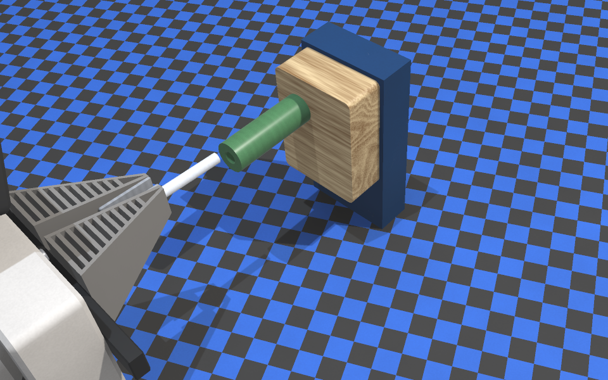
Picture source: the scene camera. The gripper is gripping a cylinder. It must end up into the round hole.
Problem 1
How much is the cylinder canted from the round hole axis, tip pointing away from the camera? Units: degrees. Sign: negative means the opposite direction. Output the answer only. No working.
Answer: -2
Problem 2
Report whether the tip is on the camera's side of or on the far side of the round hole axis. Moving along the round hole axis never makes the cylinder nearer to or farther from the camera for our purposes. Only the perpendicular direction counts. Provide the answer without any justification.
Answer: far side
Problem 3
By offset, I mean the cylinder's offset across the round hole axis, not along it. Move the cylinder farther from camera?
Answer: No
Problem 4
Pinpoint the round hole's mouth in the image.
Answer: [229, 157]
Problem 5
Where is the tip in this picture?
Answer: [216, 157]
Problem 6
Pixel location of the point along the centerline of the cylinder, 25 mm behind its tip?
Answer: [168, 188]
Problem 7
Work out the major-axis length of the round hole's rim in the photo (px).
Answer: 13 px
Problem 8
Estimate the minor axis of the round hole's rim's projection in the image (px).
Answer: 5 px
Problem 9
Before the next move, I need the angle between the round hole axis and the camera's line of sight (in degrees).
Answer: 65 degrees
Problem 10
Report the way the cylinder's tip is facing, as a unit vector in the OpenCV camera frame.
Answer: [0.72, -0.53, 0.44]
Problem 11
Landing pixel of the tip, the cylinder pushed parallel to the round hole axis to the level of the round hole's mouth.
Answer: [224, 152]
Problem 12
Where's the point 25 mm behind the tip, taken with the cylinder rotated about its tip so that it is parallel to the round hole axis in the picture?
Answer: [170, 190]
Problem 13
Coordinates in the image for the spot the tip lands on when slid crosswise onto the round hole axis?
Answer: [222, 163]
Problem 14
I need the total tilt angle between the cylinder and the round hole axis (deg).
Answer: 3 degrees
